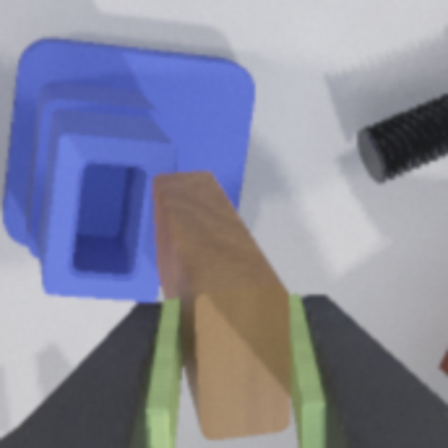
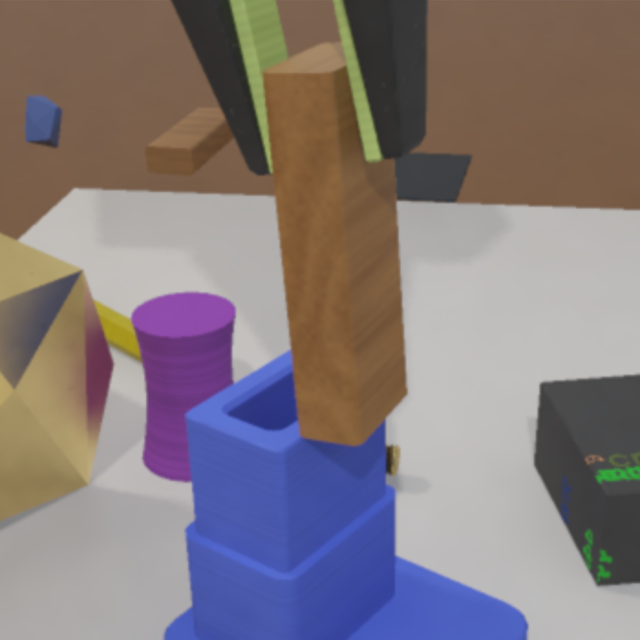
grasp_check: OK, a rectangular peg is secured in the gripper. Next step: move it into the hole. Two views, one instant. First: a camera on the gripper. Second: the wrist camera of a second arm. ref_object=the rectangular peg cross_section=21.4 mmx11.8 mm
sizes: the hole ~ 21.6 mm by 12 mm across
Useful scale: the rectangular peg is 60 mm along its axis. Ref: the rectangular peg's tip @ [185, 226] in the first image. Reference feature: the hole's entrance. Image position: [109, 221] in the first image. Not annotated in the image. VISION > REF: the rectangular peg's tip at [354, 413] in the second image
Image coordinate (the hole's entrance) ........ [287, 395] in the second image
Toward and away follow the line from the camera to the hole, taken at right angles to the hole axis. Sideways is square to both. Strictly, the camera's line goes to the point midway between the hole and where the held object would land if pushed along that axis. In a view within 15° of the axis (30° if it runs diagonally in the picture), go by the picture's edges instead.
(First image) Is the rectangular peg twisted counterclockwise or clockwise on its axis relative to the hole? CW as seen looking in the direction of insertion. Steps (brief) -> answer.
Across its leading end, its midline runs from [154, 228] to [216, 223]
Matched to the hole, that would run from [154, 223] to [216, 228]
So it's rolled about 11° counterclockwise
Final answer: counterclockwise
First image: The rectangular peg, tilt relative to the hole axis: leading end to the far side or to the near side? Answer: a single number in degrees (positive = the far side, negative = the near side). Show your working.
If it were straight, the rectangular peg would be seen about 21° from end-on
It's seen about 19° from end-on
Its back end leans 21 - 19 = 2° to the near side, so its leading end points to the far side
Final answer: 2
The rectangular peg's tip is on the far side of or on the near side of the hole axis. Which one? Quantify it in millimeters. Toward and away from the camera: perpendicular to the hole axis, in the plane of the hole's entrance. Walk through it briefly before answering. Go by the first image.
The first image: leading end at [185, 226], hole at [109, 221]
The second image: leading end at [354, 413], hole at [287, 395]
Let g be the gap along the axis, d the offset away from the first image's camera, and s the offset to the right in the first image
s ≈ 12.2 mm
In the first image it looks 6.0 mm out along the axis: 0.33 g + 0.94 d - 0.11 s = 6.0
In the second image it looks -3.6 mm out along the axis: 0.87 g - 0.48 d - 0.05 s = -3.6
Solving: g = 0.7 mm, d = 7.6 mm
Final answer: far side, 7.6 mm
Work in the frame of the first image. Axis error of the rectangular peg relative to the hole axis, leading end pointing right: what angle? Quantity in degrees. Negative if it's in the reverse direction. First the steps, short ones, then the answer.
Leading end at [185, 226]
50 mm back along its center line: [230, 333]
If it were straight, that would be at [258, 335]
The difference has a component of 23.6 px left
At about 7.34 px/mm, that's 23.6 / 7.34 = 3.2 mm
Its back end leans asin(3.2 / 50) = 4° that way, so its leading end points right
Final answer: 4
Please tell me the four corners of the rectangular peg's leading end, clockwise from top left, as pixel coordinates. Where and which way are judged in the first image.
[151, 174], [214, 169], [218, 275], [157, 281]
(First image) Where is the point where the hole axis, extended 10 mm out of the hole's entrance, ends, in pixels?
[116, 239]
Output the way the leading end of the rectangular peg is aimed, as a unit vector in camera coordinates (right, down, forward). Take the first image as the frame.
[-0.11, -0.05, 0.99]
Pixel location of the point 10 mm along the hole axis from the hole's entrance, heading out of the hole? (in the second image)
[285, 345]
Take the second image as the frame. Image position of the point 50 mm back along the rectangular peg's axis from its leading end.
[331, 124]
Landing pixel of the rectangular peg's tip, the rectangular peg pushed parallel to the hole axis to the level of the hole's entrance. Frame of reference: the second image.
[354, 417]
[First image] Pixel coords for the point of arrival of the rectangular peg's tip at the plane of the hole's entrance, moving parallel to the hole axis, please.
[185, 225]
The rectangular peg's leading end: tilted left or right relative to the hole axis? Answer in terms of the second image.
right
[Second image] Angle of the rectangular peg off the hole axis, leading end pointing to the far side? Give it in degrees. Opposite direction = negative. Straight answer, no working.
-3
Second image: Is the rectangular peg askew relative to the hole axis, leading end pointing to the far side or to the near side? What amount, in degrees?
near side, 3°
